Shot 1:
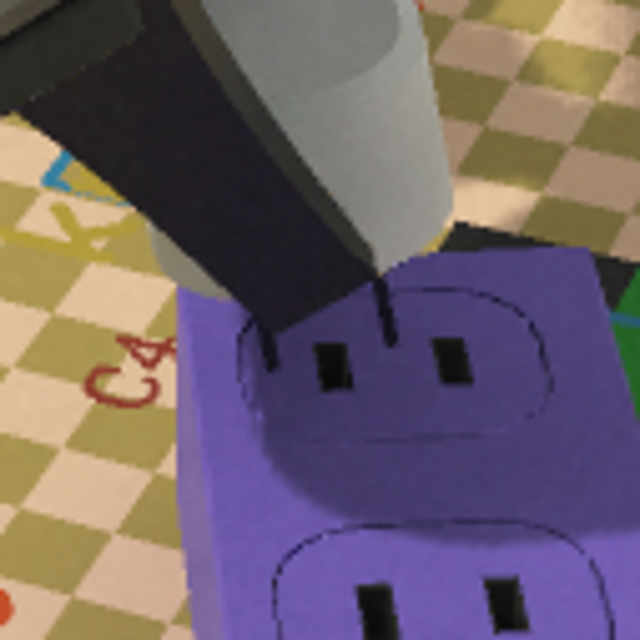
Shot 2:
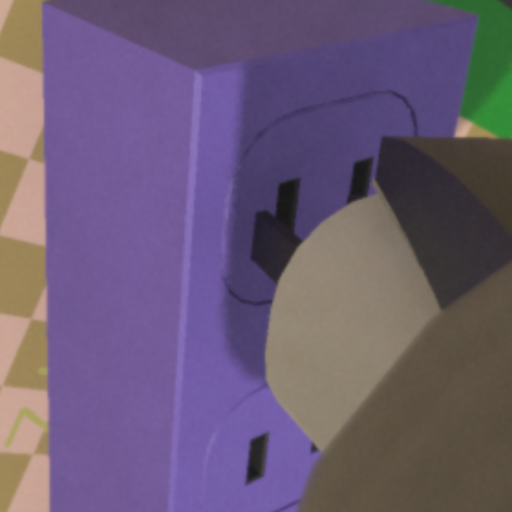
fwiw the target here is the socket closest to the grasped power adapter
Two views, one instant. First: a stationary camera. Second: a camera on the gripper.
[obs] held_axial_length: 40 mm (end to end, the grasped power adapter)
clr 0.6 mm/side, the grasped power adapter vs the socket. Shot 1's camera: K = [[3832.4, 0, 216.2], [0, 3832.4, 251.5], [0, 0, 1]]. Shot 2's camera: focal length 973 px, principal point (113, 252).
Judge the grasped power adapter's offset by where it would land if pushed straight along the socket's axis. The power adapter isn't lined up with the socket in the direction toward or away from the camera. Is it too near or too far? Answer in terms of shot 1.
Too near
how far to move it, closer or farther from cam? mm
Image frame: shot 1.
farther, 1 mm
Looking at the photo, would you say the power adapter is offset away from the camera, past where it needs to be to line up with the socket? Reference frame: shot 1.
No
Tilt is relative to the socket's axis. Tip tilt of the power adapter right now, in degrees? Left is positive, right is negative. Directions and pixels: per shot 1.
-10.8°
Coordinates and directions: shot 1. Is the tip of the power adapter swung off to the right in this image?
Yes.
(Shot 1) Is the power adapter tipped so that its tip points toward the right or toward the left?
Its tip points toward the right.
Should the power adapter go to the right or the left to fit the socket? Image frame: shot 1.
It should go to the right.
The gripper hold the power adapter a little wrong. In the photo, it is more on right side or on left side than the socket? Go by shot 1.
Left side
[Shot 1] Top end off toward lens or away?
toward
